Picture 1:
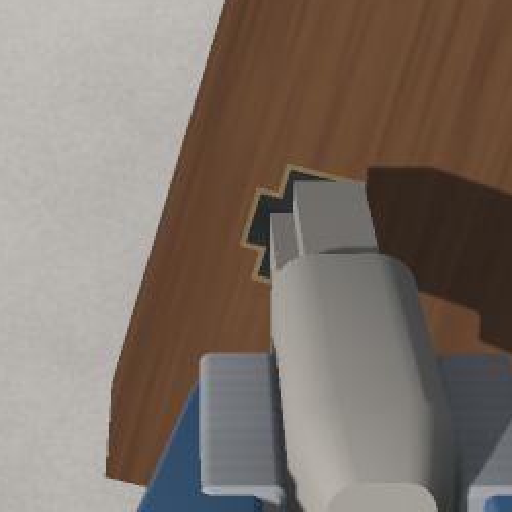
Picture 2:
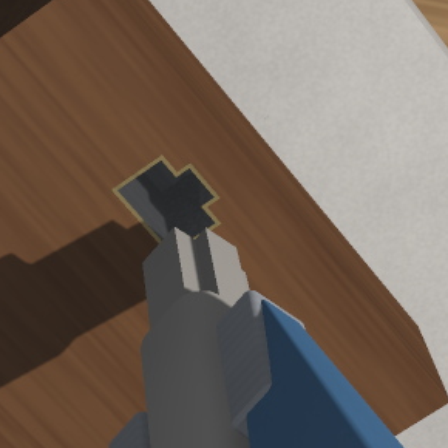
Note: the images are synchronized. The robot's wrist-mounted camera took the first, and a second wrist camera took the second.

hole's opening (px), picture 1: (308, 231)
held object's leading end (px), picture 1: (326, 234)
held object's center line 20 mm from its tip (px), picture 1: (348, 355)
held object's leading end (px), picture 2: (193, 266)
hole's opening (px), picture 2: (166, 206)
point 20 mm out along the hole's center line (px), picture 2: (181, 300)
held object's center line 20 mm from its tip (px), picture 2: (212, 372)
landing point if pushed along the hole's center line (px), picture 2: (186, 228)
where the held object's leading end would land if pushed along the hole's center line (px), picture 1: (319, 192)
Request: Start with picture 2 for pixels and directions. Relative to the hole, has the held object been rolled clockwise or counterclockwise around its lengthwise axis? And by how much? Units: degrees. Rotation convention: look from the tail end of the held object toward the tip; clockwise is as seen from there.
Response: 15° counterclockwise
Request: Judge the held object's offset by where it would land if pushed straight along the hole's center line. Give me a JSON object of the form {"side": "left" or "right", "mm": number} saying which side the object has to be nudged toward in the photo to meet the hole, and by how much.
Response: {"side": "left", "mm": 2}
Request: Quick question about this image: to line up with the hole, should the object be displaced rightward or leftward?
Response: It should be displaced leftward.
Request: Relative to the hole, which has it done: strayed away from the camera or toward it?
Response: away
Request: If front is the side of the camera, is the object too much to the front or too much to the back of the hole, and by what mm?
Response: Too much to the back, 4 mm.
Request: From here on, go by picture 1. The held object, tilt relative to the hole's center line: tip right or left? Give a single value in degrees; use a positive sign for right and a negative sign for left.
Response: 0
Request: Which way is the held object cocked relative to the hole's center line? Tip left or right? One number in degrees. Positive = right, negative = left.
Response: 0
